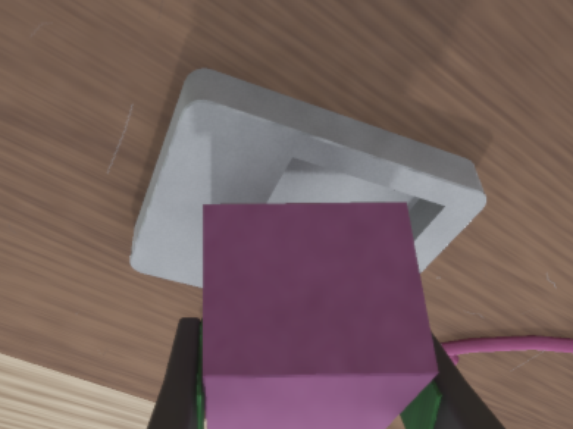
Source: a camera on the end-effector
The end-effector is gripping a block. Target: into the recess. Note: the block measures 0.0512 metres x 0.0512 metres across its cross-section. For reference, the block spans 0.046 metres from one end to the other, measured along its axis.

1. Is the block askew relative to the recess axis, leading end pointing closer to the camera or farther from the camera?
closer
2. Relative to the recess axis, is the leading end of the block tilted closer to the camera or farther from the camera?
closer
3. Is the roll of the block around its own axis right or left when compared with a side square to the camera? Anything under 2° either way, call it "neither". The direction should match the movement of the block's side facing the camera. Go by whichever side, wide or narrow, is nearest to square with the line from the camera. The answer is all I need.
right
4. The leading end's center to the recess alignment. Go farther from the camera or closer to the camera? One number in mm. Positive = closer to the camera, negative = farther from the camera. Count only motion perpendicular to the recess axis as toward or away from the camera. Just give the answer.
-20.0
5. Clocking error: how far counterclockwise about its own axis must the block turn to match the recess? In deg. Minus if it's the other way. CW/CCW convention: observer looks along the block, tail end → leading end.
-20
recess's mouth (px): (330, 240)
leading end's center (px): (293, 255)
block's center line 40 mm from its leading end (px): (303, 387)
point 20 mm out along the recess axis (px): (335, 285)
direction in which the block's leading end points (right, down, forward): [-0.01, -0.90, 0.44]
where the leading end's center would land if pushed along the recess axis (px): (289, 200)
